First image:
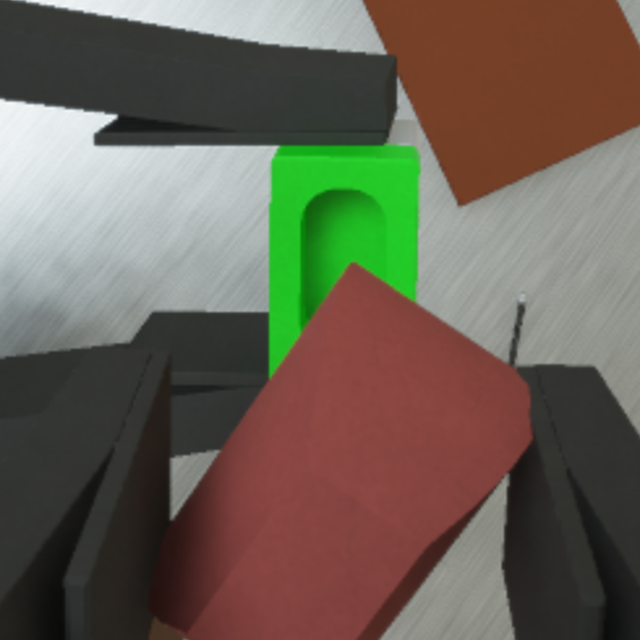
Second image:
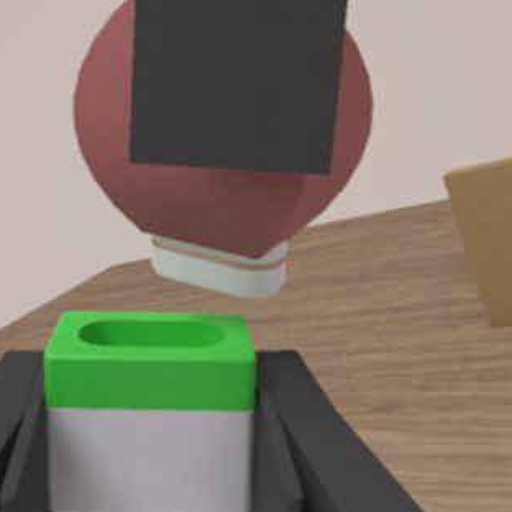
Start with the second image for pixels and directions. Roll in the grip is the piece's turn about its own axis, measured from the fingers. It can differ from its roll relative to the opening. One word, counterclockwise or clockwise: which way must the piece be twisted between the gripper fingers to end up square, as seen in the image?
counterclockwise

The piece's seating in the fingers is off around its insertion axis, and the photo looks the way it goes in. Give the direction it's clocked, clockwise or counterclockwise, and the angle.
clockwise, 31°

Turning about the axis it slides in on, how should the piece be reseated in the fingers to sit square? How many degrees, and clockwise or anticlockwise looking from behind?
31 degrees anticlockwise

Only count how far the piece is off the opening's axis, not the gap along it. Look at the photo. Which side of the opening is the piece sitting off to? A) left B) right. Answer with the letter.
B

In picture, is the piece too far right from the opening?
Yes

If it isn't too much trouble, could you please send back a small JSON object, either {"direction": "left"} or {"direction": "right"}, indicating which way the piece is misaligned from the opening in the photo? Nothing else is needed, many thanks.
{"direction": "right"}

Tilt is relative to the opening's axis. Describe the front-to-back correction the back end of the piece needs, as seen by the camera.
Leaning away from the camera

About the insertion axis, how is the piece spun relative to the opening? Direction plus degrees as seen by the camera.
CW 32°

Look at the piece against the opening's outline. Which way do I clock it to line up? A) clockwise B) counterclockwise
B

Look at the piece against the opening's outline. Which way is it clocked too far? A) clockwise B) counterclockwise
A

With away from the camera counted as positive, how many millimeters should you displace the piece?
-4.3 mm

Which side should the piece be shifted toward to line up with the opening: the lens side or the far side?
the lens side

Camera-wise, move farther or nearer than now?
Nearer
